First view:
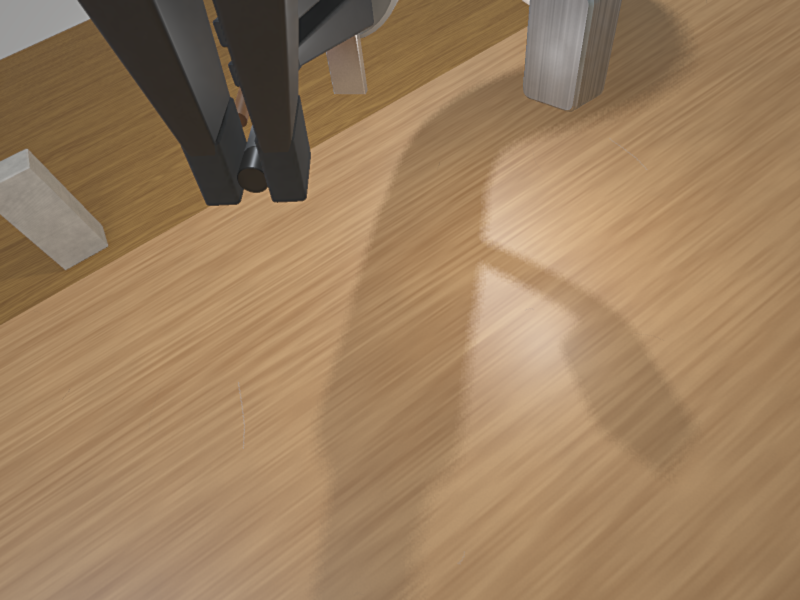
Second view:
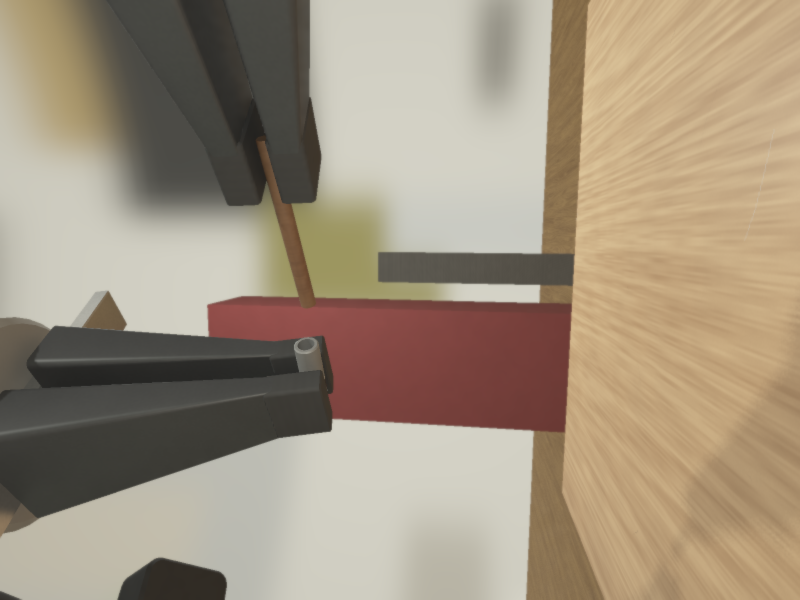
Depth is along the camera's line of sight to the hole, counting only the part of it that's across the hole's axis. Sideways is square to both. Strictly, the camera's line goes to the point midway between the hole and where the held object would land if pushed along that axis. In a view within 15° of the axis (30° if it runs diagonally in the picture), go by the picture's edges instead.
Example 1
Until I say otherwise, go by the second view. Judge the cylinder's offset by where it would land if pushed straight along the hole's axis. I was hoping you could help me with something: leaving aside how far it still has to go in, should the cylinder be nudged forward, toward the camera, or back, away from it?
forward

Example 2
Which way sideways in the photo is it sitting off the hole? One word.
right

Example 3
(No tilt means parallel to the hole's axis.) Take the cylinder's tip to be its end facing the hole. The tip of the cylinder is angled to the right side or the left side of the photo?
It is angled to the right side.
